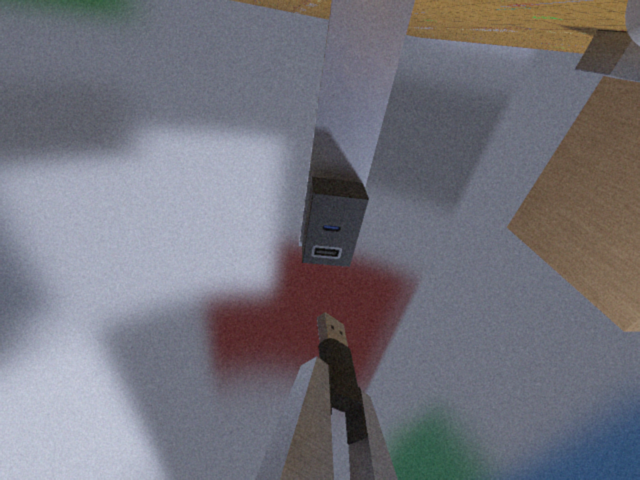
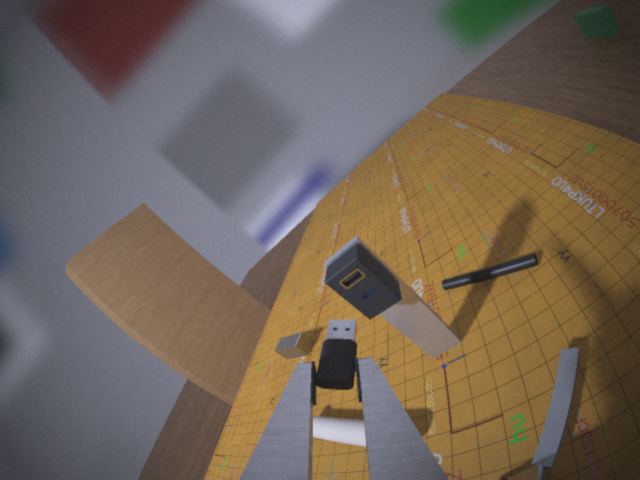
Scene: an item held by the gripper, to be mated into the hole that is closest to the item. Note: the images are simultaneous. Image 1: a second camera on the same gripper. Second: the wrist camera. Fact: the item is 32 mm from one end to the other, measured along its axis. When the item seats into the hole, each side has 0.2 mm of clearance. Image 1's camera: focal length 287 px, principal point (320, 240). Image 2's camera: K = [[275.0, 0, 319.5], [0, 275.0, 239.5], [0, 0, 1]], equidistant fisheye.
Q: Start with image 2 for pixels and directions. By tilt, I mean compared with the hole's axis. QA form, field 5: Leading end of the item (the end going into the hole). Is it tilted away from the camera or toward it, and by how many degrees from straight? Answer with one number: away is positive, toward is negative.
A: -2°
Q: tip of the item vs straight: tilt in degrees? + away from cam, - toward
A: -2°
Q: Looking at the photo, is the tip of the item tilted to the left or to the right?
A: To the right.
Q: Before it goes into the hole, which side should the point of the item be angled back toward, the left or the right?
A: It should be angled back toward the left.
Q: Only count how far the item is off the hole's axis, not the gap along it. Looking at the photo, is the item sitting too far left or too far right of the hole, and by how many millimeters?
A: Too far left, 3.4 mm
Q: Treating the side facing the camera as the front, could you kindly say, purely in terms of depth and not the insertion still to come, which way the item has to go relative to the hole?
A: Toward the back
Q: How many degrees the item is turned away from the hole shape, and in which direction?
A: 40° clockwise
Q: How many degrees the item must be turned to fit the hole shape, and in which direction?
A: 40° counterclockwise
